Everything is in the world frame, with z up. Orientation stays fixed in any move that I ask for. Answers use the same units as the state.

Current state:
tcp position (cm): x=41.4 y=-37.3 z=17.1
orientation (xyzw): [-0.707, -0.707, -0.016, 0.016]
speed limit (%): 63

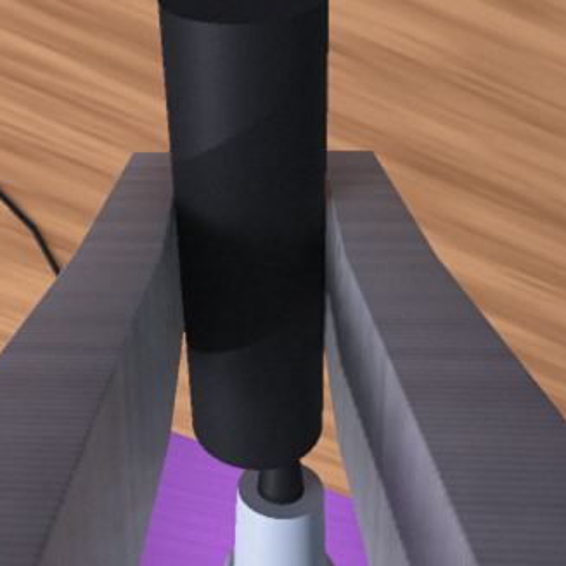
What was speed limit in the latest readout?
63%
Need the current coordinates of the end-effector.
x=41.4 y=-37.3 z=17.1
